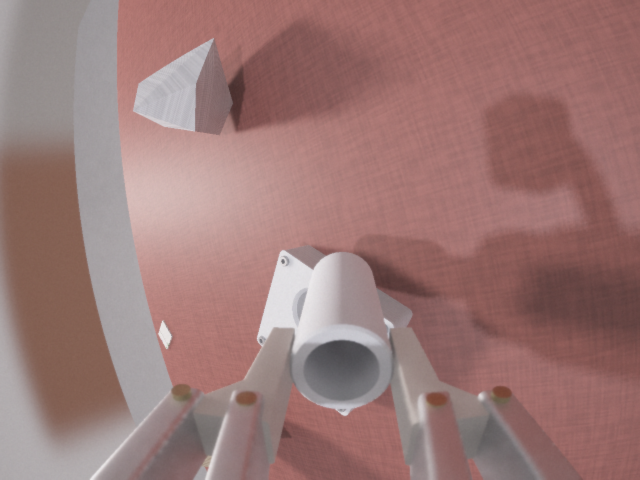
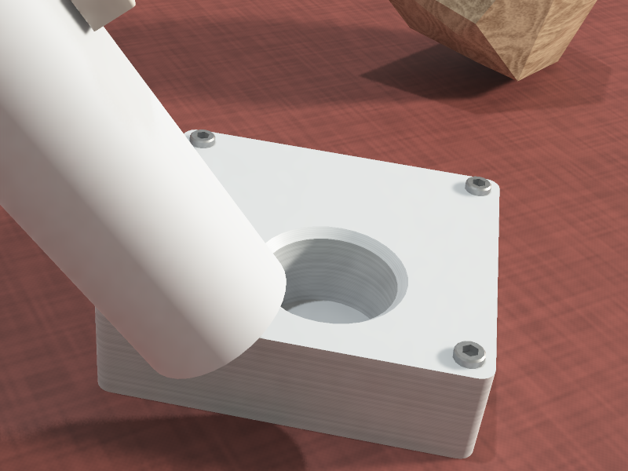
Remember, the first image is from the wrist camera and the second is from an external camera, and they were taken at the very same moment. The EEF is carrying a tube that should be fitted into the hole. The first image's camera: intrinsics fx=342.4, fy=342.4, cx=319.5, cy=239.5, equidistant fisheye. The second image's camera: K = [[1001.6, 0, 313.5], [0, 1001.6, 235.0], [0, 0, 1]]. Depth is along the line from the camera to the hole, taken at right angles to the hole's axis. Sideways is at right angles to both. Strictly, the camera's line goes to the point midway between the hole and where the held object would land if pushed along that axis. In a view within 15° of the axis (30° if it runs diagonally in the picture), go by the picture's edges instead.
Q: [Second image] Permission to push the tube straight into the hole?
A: Not yet. Tilt the tube's tail end 34° right and 5° to the far side, pivoting on its tip. Move the tube 21.6 mm right and 35.5 mm to the far side. Then guide it straight in.
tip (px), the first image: [342, 282]
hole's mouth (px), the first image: [314, 315]
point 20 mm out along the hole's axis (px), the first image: [290, 326]
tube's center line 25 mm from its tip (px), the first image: [342, 304]
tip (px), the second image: [215, 312]
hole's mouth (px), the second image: [330, 272]
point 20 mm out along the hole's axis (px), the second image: [341, 195]
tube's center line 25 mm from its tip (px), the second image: [133, 215]
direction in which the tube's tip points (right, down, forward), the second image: [0.48, 0.68, 0.56]
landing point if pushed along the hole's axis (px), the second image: [211, 377]
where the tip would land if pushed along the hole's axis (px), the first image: [360, 275]
